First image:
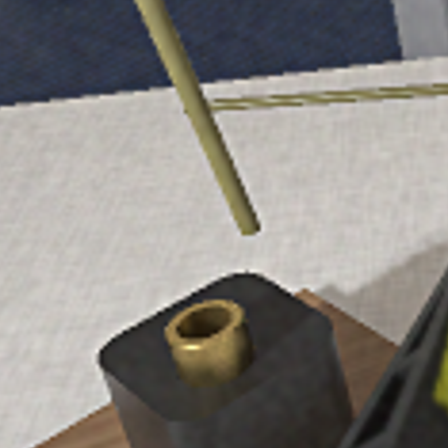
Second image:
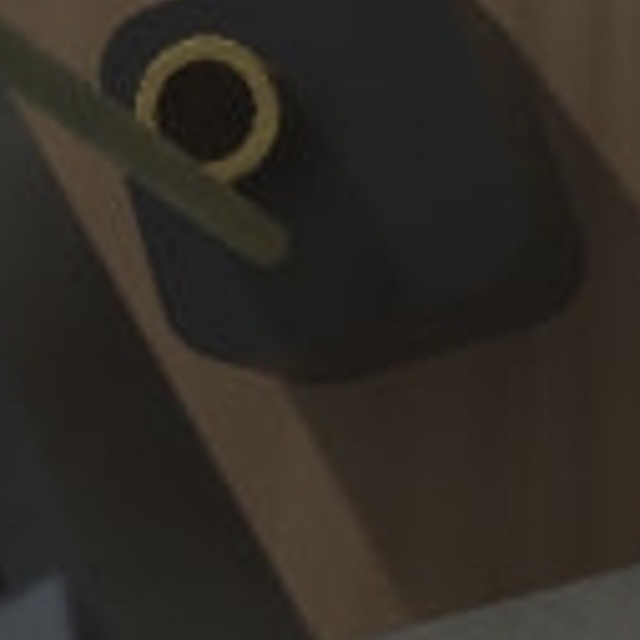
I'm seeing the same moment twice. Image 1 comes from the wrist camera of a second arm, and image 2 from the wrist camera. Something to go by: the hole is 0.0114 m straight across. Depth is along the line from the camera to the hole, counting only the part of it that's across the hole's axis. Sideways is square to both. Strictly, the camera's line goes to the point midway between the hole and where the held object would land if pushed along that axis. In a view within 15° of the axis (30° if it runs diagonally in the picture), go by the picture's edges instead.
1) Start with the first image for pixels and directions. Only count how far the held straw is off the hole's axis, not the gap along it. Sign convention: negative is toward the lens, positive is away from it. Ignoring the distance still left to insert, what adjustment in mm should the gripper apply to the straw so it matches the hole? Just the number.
-12

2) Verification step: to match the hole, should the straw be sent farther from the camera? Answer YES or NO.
NO

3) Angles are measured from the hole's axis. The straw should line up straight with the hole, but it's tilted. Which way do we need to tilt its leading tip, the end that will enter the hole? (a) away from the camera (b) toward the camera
b

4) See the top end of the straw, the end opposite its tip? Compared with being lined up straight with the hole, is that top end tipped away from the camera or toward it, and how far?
Toward the camera, 4 degrees.

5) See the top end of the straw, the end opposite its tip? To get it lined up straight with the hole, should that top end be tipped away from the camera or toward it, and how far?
Away from the camera, 4 degrees.

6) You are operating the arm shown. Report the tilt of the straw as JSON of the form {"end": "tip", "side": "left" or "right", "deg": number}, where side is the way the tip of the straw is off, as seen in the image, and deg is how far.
{"end": "tip", "side": "right", "deg": 7}

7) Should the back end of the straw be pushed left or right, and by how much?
Right, 7°

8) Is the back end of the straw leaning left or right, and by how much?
Left, 7°

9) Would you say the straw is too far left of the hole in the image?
No
